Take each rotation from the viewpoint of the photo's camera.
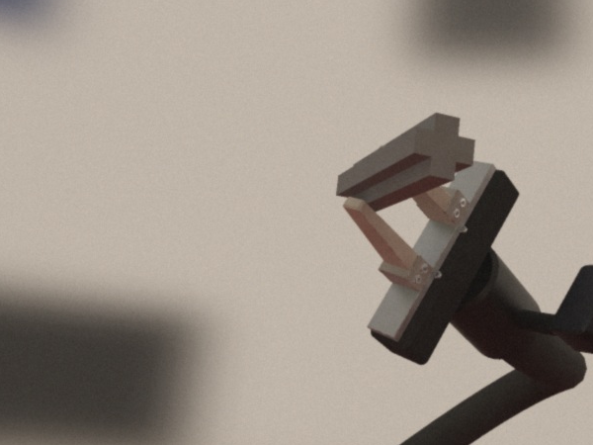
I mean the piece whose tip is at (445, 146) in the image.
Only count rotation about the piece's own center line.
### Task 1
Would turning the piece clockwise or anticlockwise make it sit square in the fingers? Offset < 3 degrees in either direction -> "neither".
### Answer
Clockwise
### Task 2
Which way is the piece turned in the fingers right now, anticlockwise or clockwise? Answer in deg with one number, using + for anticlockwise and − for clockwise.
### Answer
25
